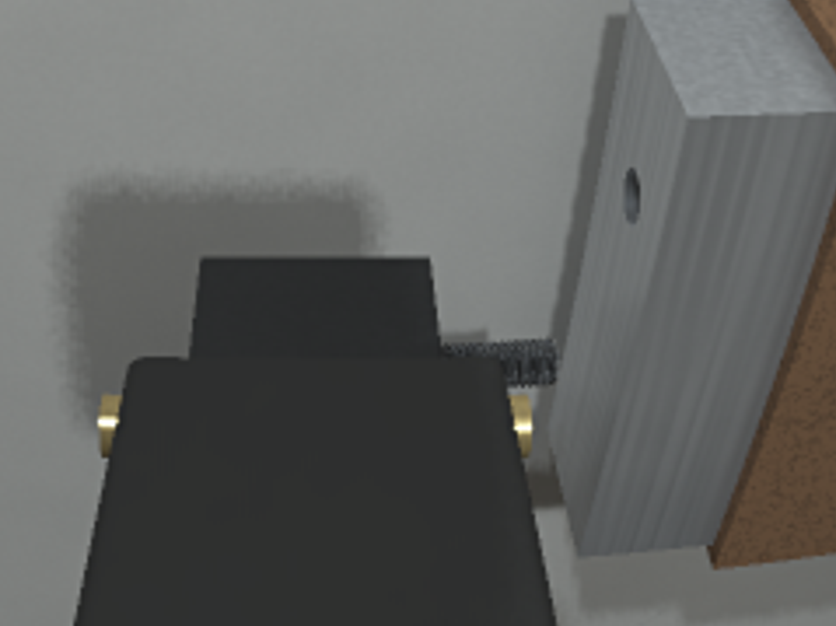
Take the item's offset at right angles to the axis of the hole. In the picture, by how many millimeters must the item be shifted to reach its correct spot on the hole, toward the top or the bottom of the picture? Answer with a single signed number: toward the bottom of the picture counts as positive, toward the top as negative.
-16.3 mm
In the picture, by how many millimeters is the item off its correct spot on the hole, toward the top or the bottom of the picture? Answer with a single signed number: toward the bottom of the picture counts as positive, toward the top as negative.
+16.3 mm
